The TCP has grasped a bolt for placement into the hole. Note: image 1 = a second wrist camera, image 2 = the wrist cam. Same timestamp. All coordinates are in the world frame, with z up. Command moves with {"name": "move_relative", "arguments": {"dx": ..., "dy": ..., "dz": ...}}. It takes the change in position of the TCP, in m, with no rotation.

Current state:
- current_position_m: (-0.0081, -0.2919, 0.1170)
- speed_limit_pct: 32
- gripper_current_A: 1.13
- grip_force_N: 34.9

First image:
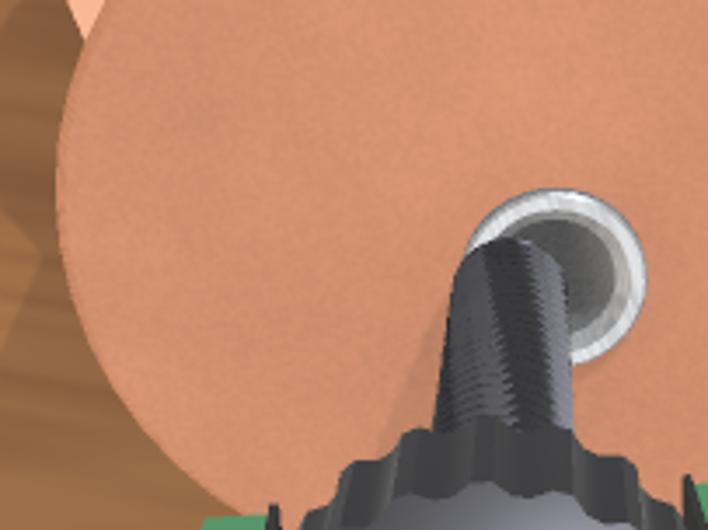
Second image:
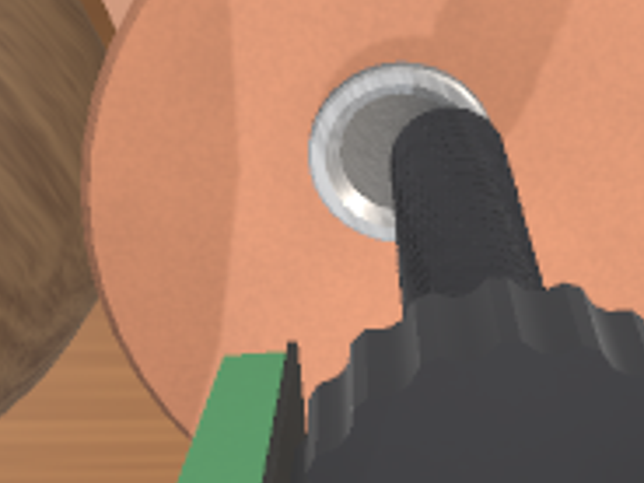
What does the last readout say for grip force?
34.9 N
